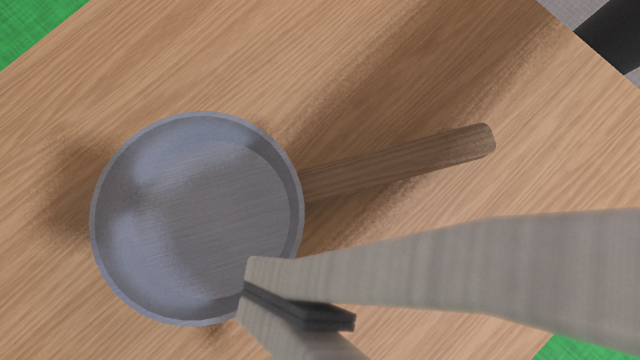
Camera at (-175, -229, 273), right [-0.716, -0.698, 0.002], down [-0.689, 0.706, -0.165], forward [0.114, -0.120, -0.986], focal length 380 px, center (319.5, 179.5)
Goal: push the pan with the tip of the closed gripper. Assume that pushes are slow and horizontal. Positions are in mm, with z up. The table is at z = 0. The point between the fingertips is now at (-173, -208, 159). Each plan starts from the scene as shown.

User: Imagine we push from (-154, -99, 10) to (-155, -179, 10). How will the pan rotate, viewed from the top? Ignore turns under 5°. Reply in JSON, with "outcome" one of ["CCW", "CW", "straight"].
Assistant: {"outcome": "CCW"}

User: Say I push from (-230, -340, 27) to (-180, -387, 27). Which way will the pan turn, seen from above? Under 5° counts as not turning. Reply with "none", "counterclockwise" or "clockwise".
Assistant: counterclockwise

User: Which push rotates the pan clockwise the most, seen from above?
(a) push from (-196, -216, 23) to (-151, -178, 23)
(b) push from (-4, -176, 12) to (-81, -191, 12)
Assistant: (a)
